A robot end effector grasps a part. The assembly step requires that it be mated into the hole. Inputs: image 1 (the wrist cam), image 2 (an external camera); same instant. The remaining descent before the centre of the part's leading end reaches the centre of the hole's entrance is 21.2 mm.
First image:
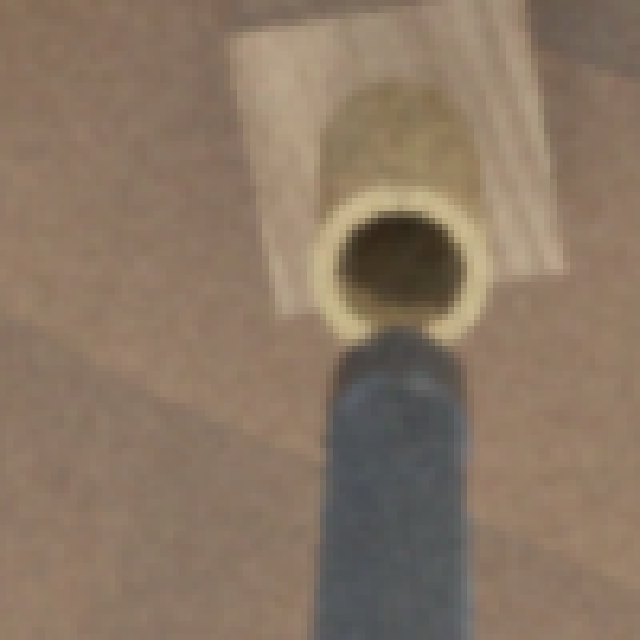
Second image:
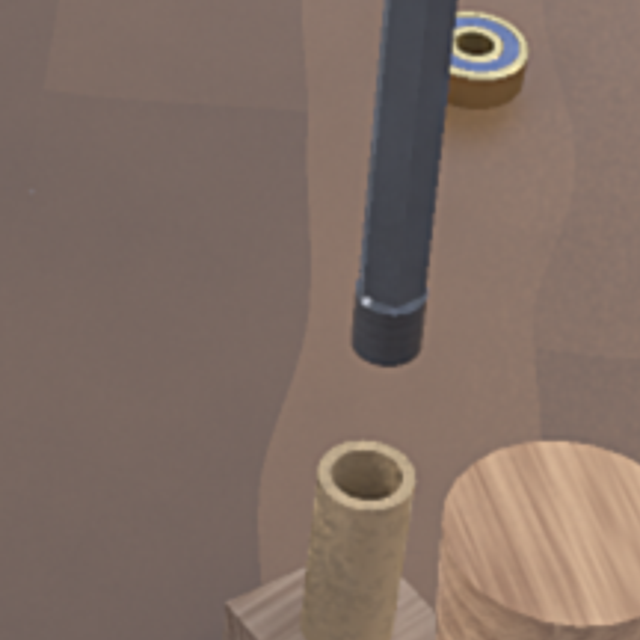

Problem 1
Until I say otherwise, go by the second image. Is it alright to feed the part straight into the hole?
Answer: Yes. It's lined up and straight, so slide it straight in.
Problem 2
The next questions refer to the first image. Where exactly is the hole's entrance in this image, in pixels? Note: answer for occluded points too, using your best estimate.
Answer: (400, 272)
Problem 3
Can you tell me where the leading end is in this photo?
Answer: (398, 388)
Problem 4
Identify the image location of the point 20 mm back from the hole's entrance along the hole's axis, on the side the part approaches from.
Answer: (401, 379)
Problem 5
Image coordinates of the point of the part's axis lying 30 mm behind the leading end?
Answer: (395, 581)
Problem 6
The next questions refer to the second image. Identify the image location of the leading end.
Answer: (385, 348)
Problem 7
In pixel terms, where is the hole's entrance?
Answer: (366, 475)
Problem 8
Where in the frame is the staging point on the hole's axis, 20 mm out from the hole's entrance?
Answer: (383, 354)
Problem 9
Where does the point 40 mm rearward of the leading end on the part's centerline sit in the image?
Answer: (412, 84)
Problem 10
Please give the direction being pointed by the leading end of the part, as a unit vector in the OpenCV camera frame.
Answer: [-0.08, 0.73, 0.68]
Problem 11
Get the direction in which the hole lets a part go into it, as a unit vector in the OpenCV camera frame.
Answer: [-0.11, 0.75, 0.66]
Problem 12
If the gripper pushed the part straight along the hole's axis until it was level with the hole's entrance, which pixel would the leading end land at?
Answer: (368, 476)
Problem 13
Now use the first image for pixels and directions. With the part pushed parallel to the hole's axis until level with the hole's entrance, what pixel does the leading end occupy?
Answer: (397, 274)
